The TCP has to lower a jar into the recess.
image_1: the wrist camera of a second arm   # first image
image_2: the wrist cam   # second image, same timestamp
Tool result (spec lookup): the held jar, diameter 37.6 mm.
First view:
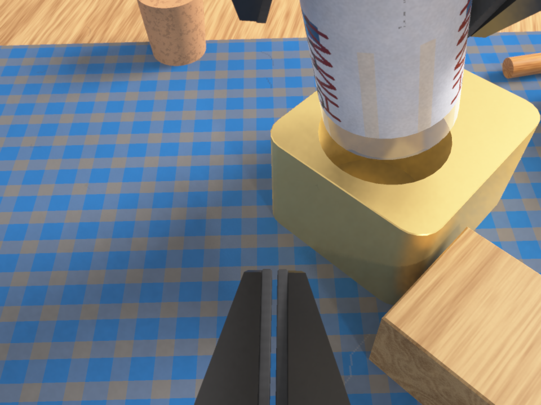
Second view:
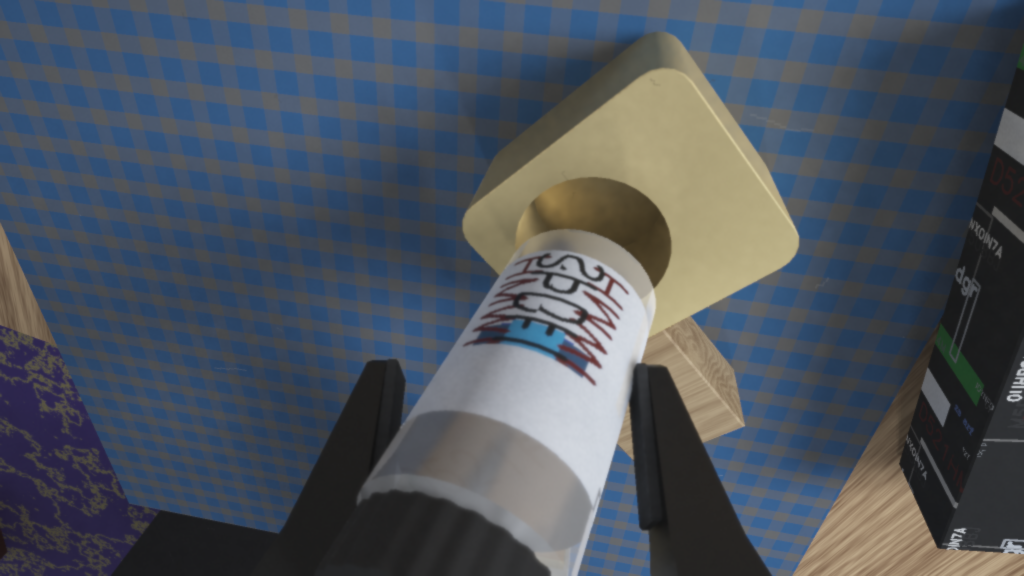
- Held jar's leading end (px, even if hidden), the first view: (388, 110)
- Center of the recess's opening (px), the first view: (384, 133)
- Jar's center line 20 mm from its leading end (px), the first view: (386, 58)
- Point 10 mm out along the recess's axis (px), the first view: (389, 109)
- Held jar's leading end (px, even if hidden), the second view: (580, 290)
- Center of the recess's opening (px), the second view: (591, 249)
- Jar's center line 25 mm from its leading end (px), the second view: (549, 356)
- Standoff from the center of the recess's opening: 13.8 mm
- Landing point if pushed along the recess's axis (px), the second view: (584, 262)
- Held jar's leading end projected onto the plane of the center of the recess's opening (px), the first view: (382, 143)
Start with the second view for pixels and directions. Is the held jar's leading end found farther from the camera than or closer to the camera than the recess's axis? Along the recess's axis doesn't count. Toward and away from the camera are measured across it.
Farther
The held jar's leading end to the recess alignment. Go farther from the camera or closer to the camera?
Closer
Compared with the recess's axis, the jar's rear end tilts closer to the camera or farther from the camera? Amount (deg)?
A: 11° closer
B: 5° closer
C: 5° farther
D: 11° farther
C
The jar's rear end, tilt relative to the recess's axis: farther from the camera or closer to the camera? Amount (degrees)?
5° farther
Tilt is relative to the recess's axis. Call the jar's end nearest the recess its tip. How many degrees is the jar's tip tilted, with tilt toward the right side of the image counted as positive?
11°
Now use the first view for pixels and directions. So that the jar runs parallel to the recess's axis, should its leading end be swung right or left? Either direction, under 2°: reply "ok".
Left
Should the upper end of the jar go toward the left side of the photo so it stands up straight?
No
